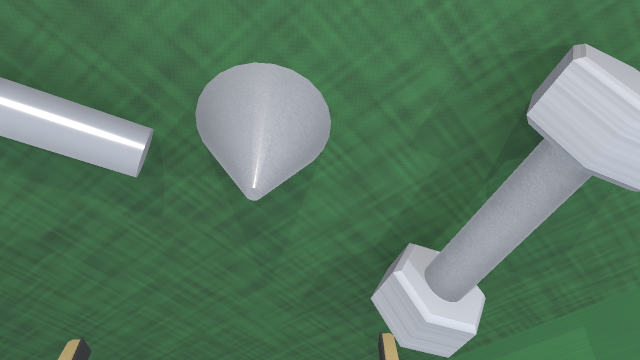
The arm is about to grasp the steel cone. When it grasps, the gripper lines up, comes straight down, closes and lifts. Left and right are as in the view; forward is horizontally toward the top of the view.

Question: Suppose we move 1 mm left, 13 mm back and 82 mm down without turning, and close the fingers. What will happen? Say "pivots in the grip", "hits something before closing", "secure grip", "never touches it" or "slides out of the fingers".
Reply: slides out of the fingers

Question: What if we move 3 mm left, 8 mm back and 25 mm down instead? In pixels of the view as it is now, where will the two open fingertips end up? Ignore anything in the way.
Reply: (114, 289) and (358, 284)

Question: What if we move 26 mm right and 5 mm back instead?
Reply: (185, 353) and (468, 347)

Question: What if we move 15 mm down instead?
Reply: (106, 298) and (373, 293)
